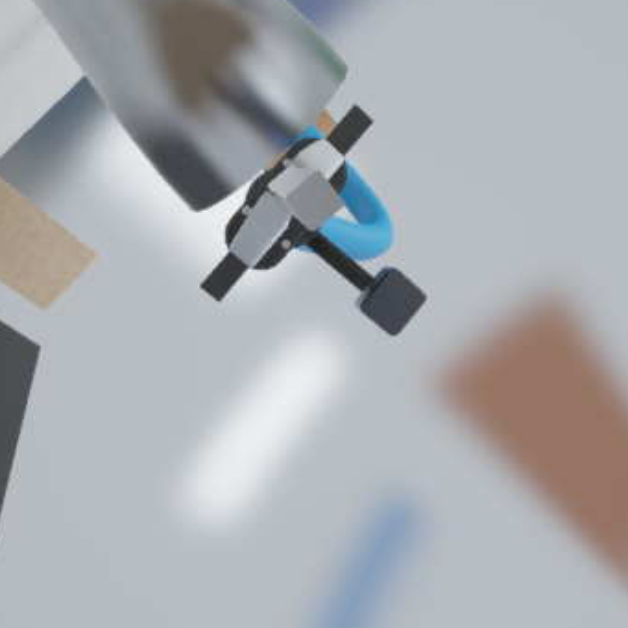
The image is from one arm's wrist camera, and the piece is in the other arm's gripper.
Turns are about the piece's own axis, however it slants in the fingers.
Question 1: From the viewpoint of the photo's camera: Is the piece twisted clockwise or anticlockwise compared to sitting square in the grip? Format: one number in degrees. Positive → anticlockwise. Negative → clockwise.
-9
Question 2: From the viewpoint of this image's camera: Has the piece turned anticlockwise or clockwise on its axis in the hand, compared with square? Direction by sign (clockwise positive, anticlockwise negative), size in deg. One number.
9
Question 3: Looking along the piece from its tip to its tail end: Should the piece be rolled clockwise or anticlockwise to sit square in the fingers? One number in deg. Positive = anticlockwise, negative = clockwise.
9
